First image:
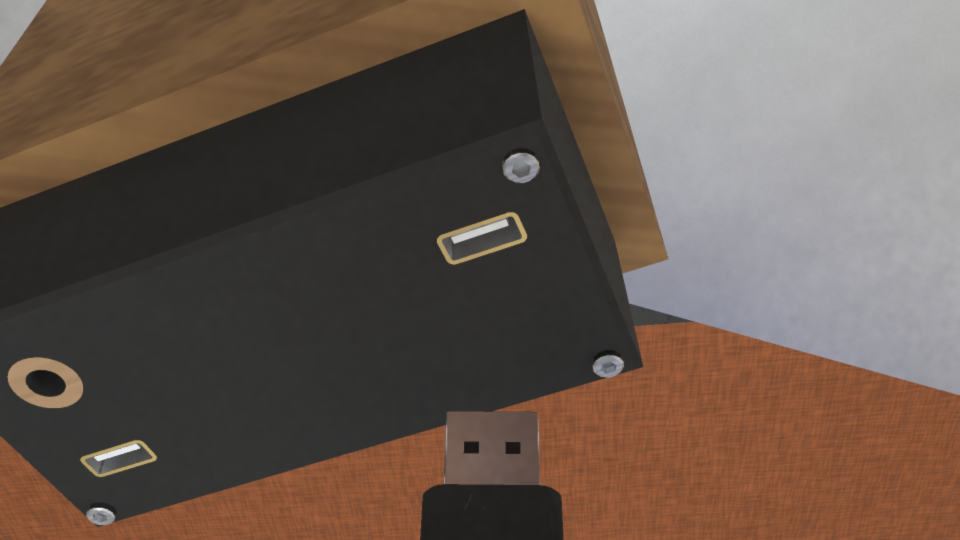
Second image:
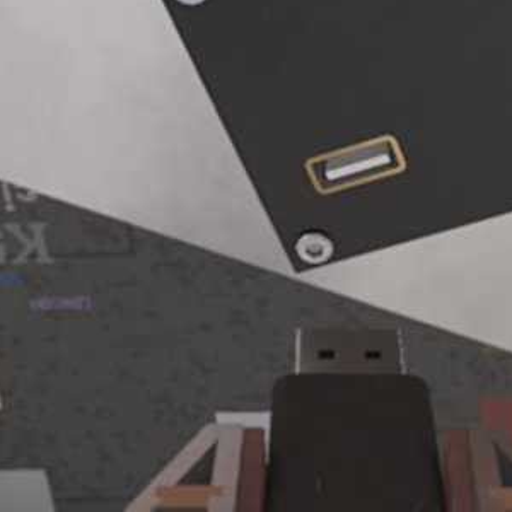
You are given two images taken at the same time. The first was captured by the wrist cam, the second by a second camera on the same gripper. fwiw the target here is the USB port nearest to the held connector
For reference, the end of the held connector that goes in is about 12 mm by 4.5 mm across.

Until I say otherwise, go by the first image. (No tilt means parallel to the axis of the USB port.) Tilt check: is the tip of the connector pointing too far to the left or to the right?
right

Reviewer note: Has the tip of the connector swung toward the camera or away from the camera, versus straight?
The tip has swung 8° toward the camera.

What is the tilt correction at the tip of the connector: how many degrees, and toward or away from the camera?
8° away from the camera

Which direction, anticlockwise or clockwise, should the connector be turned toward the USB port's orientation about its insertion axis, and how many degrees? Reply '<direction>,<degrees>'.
anticlockwise,21

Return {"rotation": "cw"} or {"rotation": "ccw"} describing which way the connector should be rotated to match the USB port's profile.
{"rotation": "ccw"}
